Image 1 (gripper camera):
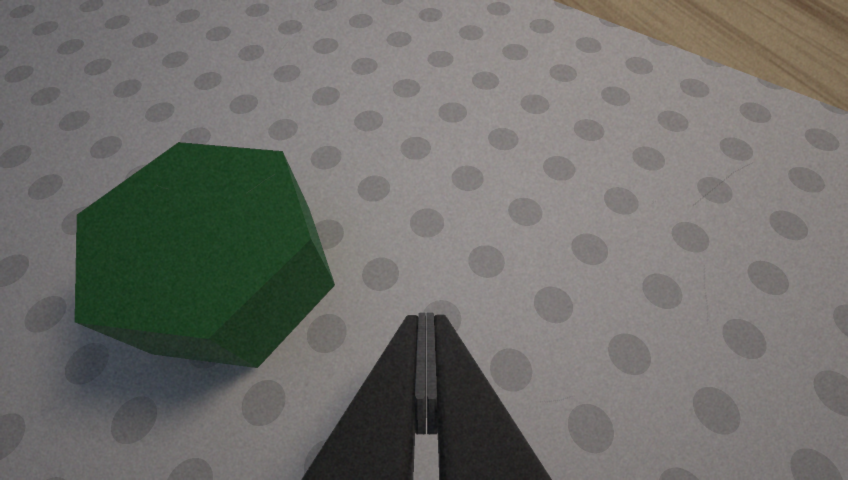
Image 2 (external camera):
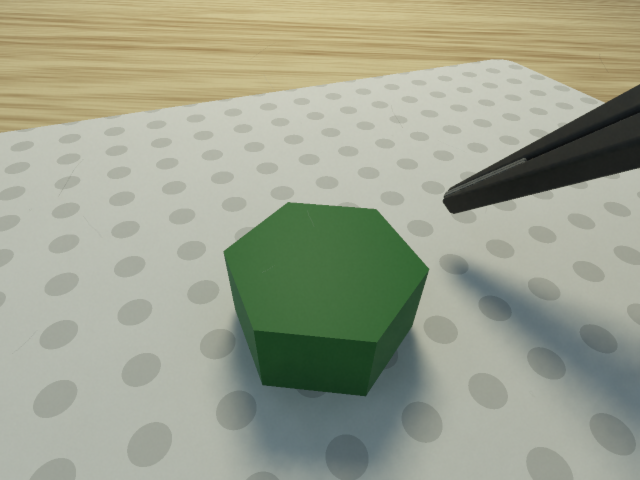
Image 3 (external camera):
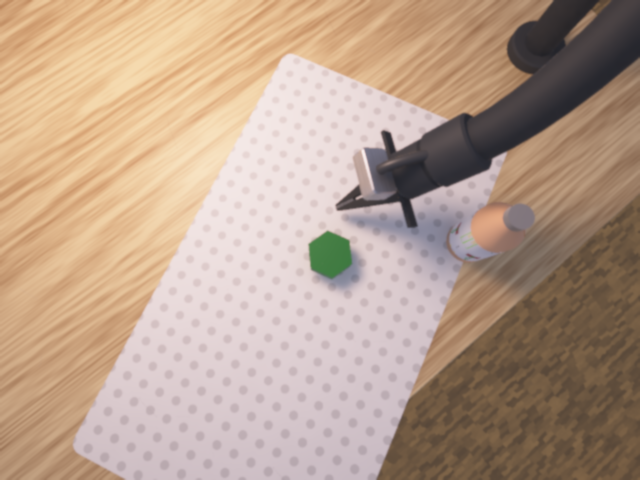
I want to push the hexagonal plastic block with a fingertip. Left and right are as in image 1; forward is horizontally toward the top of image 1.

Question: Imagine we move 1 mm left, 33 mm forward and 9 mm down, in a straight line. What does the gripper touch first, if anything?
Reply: Nothing

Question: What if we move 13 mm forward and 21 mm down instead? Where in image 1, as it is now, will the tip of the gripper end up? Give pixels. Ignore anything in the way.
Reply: (426, 306)

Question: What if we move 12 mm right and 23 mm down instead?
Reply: (465, 348)

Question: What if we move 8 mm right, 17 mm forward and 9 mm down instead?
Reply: (452, 281)

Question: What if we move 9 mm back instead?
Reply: (426, 360)

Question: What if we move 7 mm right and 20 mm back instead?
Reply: (456, 408)

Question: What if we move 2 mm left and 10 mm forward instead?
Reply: (418, 290)
